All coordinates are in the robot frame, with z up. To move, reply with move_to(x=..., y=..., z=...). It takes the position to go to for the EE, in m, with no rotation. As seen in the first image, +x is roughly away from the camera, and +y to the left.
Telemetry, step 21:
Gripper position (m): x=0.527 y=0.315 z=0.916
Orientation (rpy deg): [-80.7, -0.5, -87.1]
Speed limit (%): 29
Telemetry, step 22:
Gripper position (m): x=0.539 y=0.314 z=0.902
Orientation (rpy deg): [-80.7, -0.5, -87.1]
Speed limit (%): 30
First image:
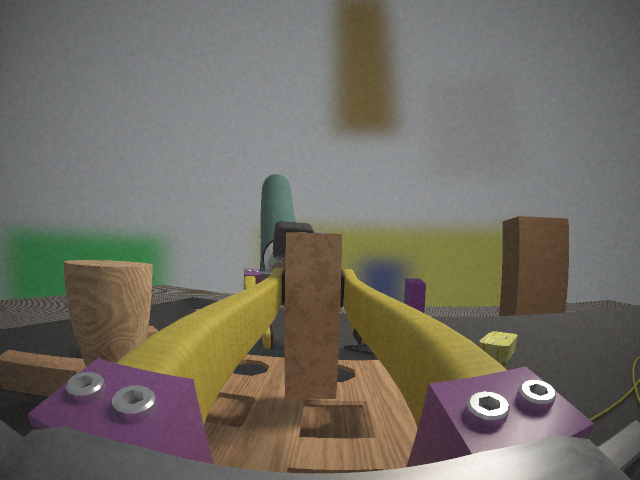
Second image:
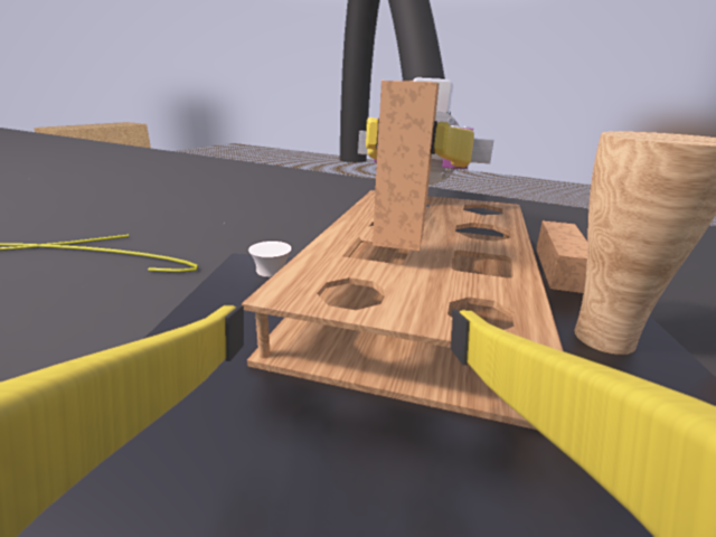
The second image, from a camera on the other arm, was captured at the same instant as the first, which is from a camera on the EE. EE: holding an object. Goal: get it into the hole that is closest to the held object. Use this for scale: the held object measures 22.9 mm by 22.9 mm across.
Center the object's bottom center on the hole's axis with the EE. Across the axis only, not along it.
move_to(x=0.528, y=0.303, z=0.902)
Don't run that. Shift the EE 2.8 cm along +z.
move_to(x=0.539, y=0.314, z=0.930)
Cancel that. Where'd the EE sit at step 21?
x=0.527 y=0.315 z=0.916
